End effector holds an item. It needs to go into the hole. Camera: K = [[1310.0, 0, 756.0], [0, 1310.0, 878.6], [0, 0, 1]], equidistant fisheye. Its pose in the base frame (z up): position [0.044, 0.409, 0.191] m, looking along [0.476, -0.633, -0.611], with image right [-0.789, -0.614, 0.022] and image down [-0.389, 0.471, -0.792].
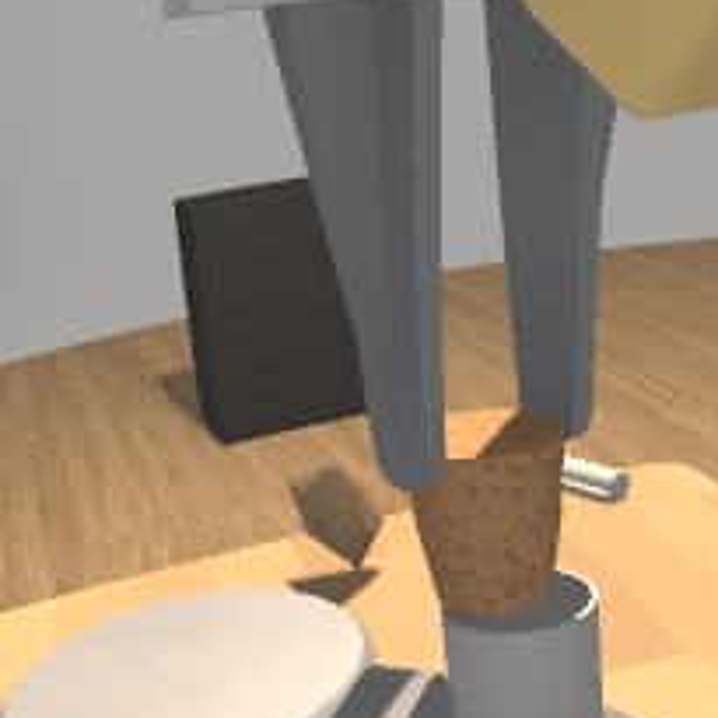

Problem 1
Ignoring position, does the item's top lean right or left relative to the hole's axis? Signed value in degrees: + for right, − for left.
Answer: 0.0

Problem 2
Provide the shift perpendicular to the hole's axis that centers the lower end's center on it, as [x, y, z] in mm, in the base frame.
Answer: [-0.8, -6.0, 0.0]

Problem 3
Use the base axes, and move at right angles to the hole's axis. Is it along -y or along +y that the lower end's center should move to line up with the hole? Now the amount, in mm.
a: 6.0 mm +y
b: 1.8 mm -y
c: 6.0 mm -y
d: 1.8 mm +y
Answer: c

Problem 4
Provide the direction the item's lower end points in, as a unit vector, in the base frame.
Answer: [0.00, 0.00, -1.00]

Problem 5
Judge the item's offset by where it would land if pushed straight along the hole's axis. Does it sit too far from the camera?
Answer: No.

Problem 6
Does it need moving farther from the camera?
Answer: Yes.

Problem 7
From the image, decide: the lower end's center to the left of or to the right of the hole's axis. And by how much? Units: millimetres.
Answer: left, 5.0 mm

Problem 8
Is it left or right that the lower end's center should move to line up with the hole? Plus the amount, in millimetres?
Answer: right, 5.0 mm
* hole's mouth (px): [518, 598]
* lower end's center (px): [494, 590]
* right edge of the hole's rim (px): [591, 592]
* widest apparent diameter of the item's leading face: 115 px
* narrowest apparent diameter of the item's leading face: 48 px
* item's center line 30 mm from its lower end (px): [484, 457]
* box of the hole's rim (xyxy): [446, 568, 591, 631]
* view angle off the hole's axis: 64.9 degrees
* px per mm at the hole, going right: 4.6
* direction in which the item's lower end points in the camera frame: [-0.02, 0.79, 0.61]
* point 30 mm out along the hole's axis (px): [510, 468]
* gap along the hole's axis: 4.0 mm
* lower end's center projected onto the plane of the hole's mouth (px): [496, 607]
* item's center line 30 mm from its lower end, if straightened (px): [484, 457]
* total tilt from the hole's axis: 0.0 degrees
